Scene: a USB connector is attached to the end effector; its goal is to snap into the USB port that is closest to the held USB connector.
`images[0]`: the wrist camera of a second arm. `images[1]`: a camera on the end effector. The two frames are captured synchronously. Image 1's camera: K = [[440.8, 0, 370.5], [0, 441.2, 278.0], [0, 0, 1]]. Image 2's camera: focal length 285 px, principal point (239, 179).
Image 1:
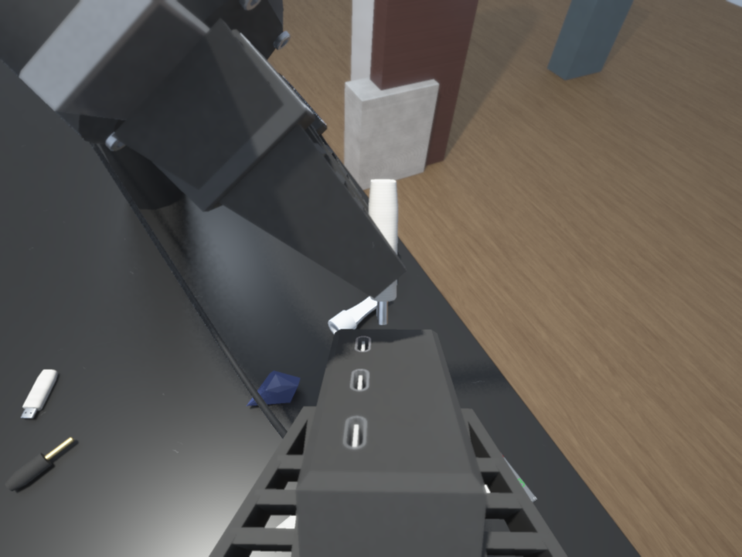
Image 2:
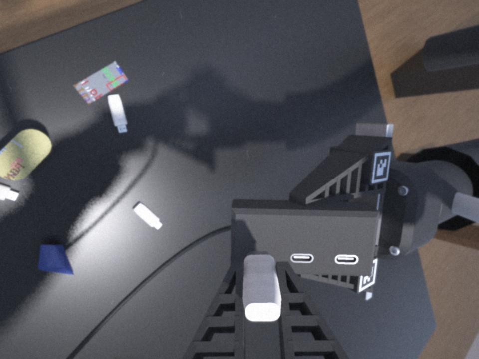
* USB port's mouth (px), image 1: (363, 343)

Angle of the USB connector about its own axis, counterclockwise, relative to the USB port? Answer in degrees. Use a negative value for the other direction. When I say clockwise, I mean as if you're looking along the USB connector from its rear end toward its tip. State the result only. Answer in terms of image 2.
3
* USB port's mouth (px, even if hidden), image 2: (258, 256)
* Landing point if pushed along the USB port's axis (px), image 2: (258, 246)

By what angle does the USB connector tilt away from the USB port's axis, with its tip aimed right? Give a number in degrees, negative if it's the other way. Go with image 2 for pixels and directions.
0
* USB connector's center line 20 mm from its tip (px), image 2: (260, 281)
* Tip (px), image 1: (382, 319)
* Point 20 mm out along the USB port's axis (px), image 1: (362, 272)

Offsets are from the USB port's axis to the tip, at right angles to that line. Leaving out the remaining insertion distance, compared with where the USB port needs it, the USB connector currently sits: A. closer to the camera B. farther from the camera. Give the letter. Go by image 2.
A
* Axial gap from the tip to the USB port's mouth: 7 mm
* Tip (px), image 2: (258, 253)
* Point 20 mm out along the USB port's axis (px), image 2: (259, 282)
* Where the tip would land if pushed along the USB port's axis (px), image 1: (381, 343)

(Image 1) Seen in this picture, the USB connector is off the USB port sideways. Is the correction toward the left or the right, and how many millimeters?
Toward the left, 5 mm

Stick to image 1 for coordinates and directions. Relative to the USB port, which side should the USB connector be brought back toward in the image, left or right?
Left
